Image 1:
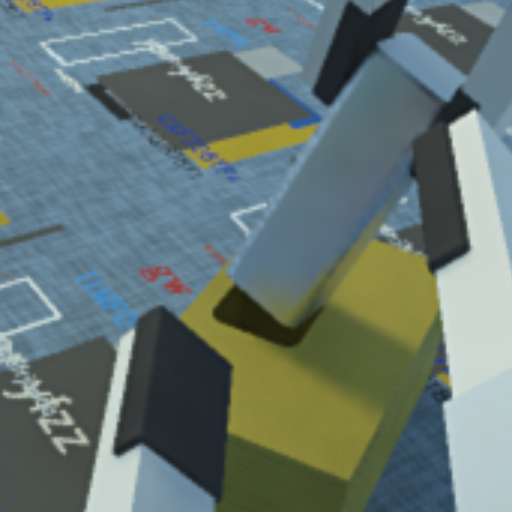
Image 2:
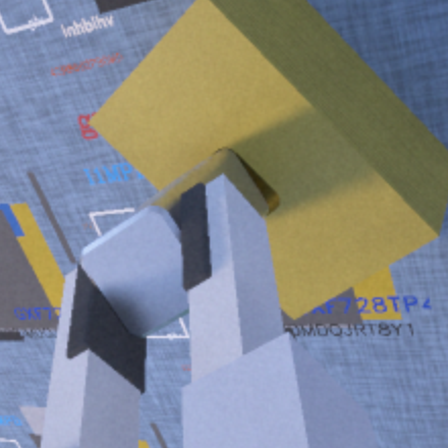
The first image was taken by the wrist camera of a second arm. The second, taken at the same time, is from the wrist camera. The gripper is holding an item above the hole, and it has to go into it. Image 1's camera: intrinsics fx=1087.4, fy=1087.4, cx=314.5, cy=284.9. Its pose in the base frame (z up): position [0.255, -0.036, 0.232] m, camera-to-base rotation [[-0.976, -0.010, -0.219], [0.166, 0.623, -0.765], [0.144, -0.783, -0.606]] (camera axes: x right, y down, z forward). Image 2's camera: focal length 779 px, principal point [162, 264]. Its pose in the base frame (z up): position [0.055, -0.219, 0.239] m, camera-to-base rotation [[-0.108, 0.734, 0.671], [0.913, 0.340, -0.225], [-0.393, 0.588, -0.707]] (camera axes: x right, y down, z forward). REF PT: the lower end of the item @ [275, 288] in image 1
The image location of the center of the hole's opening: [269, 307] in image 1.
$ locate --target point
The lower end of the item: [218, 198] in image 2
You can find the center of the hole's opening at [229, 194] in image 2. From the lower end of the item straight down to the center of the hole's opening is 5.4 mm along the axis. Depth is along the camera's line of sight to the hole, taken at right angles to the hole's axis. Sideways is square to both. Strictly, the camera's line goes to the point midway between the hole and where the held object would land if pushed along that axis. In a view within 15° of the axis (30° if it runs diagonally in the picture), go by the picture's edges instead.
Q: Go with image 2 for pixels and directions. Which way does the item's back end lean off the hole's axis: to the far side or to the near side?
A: near side
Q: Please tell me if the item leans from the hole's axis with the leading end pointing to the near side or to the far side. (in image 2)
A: far side
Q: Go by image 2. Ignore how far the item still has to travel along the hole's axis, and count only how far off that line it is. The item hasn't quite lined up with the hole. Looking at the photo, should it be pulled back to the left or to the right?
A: It should be pulled back to the right.
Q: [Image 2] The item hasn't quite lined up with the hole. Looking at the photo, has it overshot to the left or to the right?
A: It has overshot to the left.
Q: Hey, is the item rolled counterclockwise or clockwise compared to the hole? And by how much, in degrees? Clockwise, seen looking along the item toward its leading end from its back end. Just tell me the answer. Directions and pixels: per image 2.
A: 9 degrees clockwise
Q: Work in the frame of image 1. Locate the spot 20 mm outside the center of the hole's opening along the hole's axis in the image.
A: [278, 249]
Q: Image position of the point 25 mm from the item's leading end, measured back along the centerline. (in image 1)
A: [321, 222]
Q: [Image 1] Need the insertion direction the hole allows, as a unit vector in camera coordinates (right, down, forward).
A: [-0.14, 0.78, 0.61]
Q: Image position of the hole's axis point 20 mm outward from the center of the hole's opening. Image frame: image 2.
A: [206, 229]
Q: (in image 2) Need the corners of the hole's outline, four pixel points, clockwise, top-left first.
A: [175, 187], [226, 142], [286, 202], [232, 241]
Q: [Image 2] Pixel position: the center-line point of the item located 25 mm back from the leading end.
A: [199, 218]
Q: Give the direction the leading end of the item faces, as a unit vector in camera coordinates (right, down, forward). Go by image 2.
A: [0.28, -0.30, 0.91]
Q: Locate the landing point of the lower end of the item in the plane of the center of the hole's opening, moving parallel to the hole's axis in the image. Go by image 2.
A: [224, 189]
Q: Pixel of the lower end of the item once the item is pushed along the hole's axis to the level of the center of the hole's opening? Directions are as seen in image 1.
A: [273, 303]
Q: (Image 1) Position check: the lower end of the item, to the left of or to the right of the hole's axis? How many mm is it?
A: 0.7 mm right
